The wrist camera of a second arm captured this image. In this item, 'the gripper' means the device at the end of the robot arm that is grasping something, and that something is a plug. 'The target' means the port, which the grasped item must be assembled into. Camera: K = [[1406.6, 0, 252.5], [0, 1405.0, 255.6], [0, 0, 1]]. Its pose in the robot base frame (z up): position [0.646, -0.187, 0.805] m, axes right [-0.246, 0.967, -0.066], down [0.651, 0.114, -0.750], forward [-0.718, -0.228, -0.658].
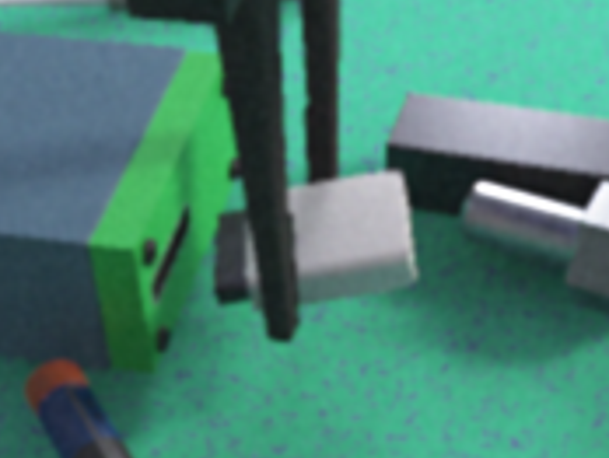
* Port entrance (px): (171, 252)
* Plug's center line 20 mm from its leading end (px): (307, 243)
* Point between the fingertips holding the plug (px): (304, 268)
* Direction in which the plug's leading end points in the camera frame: [-0.97, 0.16, 0.16]
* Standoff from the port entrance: 10.8 mm
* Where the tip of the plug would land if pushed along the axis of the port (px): (171, 253)
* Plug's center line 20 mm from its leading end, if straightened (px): (306, 269)
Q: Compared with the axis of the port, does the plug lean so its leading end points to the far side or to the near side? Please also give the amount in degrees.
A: 4° to the near side
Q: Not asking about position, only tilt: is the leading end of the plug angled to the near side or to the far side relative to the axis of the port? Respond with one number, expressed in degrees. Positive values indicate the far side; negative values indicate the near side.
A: -4
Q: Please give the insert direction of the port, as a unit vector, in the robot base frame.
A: [0.00, -1.00, 0.00]
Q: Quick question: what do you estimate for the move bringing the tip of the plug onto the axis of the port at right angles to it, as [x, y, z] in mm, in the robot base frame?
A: [-0.2, 0.0, 0.0]
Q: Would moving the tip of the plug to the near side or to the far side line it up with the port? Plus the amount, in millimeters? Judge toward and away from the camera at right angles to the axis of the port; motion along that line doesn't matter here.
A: Can't tell exactly from this view: probably between 9.0 mm to the near side and 3.0 mm to the far side. I'd look again from closer, or from another side.
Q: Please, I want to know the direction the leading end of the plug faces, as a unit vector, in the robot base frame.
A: [0.23, -0.96, -0.16]
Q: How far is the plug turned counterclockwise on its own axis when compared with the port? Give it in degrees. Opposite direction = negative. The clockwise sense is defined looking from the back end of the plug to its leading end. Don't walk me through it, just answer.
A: 0
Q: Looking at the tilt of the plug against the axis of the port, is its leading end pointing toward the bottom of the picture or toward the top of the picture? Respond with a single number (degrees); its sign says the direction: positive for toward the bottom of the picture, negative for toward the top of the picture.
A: 16
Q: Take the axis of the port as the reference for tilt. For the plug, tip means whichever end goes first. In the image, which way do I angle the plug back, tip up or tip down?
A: Tip up
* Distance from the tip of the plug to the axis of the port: 0.2 mm
